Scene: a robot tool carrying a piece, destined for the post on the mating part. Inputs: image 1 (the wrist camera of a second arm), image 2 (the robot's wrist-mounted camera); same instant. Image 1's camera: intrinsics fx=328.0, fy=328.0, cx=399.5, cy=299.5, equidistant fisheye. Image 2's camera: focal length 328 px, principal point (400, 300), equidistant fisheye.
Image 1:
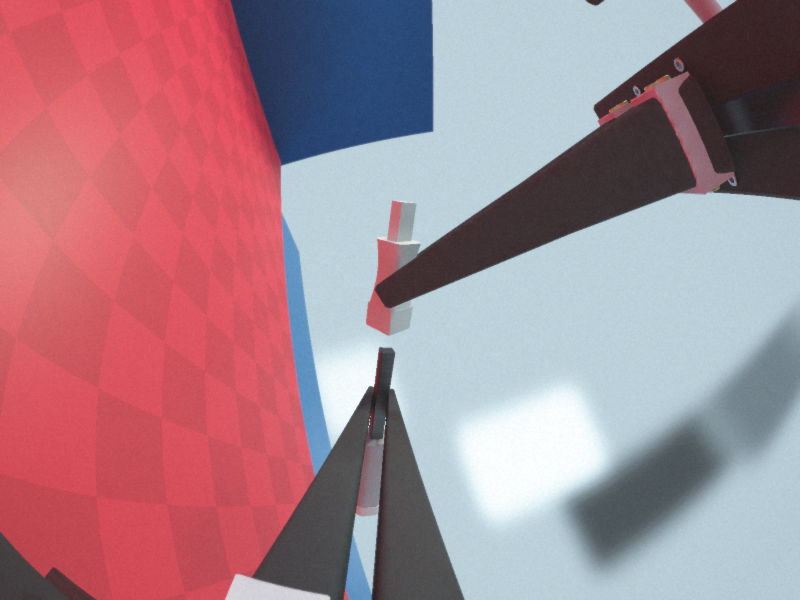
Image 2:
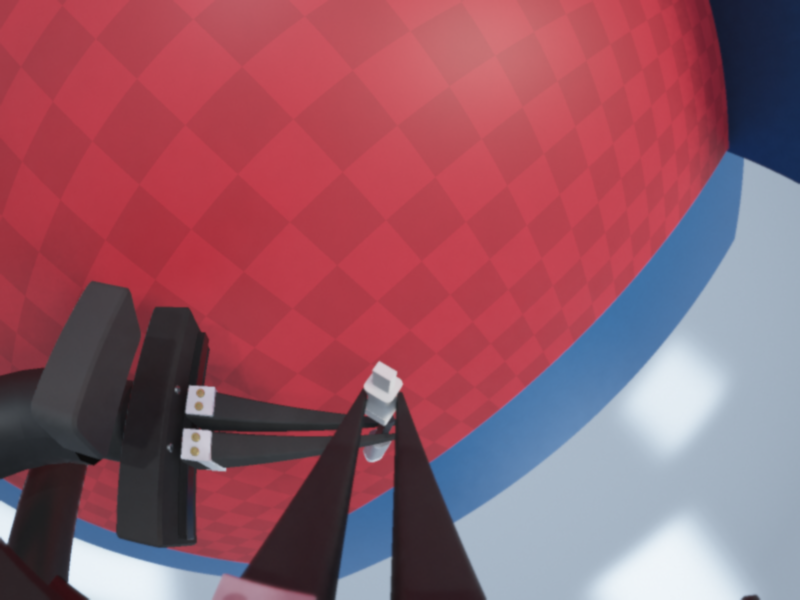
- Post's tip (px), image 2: (388, 418)
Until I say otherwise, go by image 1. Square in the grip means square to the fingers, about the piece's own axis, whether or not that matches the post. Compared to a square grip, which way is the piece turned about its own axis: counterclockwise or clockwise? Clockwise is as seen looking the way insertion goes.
Clockwise
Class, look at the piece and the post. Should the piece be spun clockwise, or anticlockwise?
clockwise
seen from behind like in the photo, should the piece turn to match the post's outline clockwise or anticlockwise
clockwise
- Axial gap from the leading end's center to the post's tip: 12.3 mm
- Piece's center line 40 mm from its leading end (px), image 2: (384, 377)
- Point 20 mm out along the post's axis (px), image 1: (393, 303)
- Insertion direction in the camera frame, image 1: [-0.14, 0.96, 0.26]
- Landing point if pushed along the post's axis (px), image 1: (383, 355)
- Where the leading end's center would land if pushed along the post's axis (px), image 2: (378, 417)
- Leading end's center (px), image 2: (380, 409)
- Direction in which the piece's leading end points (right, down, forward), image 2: [-0.08, 0.61, 0.79]
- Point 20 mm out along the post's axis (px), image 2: (394, 406)
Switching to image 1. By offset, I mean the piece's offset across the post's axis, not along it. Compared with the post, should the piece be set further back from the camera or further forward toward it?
Further back
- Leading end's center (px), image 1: (387, 326)
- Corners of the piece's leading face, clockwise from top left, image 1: (364, 324), (386, 317), (410, 328), (388, 336)
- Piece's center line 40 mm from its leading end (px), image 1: (402, 219)
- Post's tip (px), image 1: (387, 350)
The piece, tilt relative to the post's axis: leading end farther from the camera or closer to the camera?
Farther
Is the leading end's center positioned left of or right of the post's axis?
Left
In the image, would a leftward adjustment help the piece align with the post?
No
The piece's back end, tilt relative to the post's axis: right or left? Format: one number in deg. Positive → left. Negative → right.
0.2
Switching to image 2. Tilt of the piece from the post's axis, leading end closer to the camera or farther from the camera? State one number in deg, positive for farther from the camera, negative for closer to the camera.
1.8
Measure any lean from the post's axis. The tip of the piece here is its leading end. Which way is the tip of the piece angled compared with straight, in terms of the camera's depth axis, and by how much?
Away from the camera, 1.8°
